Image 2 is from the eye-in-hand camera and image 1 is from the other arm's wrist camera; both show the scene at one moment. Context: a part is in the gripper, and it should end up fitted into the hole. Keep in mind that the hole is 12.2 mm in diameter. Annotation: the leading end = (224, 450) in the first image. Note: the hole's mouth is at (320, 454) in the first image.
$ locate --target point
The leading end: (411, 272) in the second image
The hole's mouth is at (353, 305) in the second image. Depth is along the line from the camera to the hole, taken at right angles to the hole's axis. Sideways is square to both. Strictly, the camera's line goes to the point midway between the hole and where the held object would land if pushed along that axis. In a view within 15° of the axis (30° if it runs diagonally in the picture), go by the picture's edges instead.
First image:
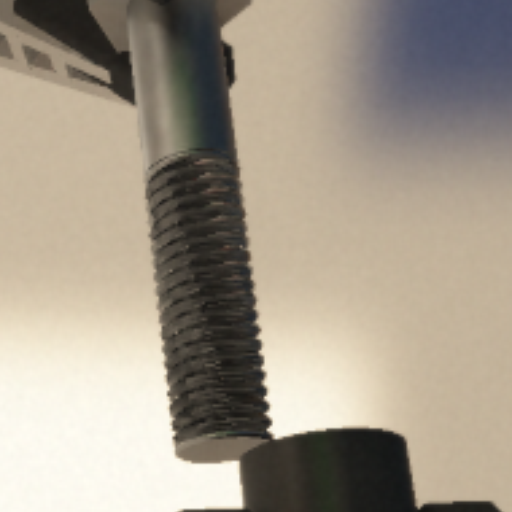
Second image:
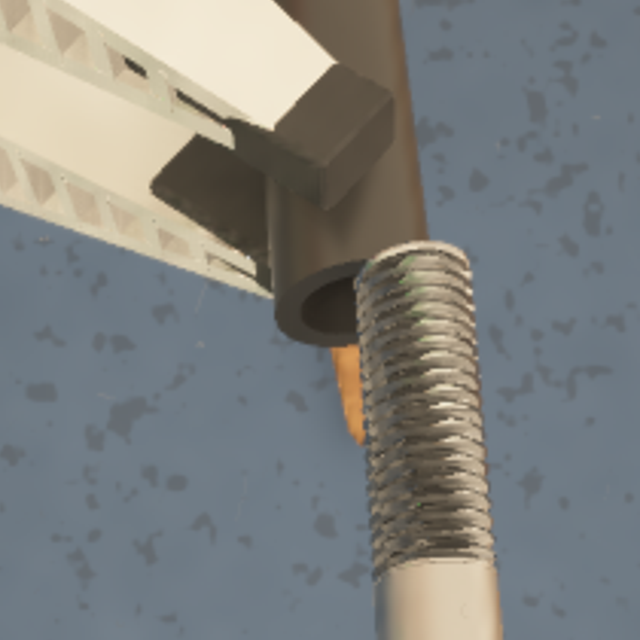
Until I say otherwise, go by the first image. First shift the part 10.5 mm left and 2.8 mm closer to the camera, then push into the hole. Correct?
No. That move goes the wrong way. Tilt the part's rear end 2.4 deg farther from the camera, pivoting on its leading end. Move the part 10.5 mm right and 2.8 mm closer to the camera. Then guide it straight in.
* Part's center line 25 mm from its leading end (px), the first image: (200, 256)
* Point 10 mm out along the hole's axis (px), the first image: (309, 371)
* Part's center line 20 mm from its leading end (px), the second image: (423, 437)
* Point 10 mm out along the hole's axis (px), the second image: (361, 381)
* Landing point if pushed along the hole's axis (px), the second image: (408, 250)
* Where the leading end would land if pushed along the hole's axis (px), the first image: (226, 472)
